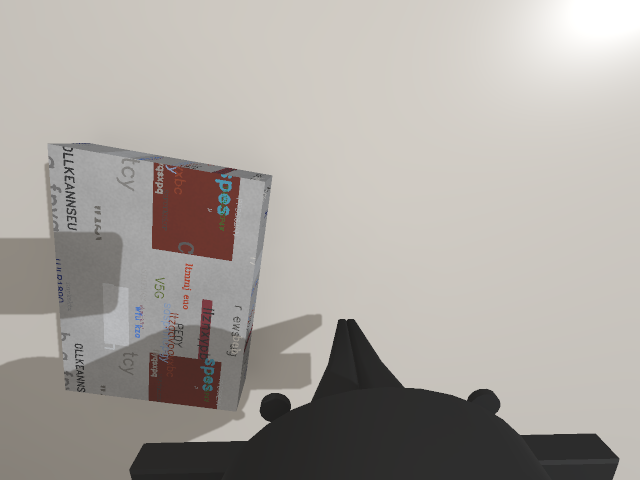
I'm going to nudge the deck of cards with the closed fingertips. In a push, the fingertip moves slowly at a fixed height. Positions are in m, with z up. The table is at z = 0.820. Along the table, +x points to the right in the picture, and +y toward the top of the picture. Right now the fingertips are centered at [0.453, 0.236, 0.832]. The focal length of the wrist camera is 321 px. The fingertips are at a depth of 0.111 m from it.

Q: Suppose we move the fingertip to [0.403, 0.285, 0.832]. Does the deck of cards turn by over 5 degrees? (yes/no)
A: yes
